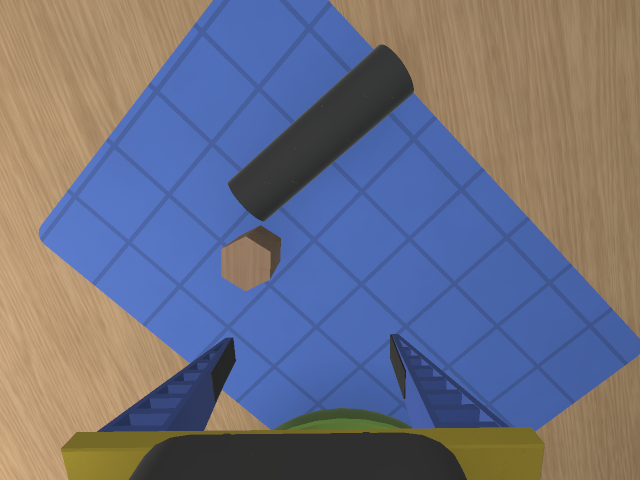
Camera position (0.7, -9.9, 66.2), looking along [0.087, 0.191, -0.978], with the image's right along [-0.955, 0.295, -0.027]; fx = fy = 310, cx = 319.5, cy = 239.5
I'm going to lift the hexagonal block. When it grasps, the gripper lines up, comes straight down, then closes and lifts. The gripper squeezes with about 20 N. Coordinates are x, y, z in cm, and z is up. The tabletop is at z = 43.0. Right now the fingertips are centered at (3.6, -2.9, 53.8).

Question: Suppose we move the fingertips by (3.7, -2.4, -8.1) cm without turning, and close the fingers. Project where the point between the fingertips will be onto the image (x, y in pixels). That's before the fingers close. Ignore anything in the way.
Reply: (257, 266)

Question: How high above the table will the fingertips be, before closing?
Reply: 2.7 cm

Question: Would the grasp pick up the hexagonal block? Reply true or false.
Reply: true

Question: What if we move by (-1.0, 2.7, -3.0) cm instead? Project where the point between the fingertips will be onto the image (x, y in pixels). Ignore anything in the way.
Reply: (346, 355)

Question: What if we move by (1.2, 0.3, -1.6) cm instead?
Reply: (292, 341)
